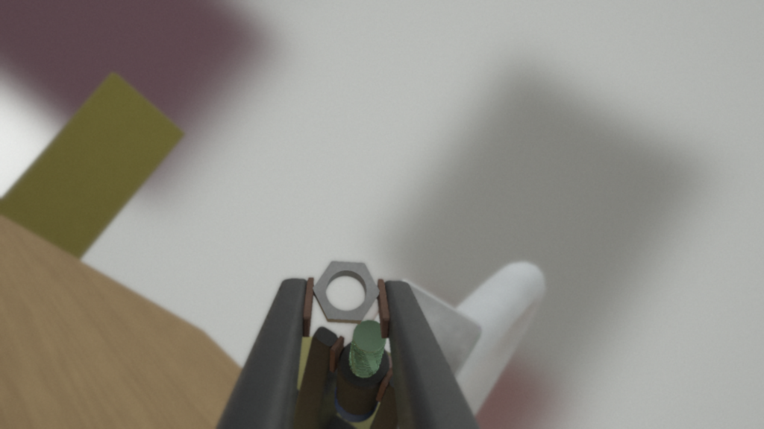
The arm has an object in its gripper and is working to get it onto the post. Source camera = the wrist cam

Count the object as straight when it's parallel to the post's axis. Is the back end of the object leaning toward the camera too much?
Yes

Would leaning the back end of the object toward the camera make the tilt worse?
Yes

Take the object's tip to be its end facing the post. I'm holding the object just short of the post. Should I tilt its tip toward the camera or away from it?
Toward the camera.

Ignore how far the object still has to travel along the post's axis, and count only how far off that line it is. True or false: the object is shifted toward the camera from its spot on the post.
False

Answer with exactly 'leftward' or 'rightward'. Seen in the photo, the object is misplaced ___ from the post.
leftward
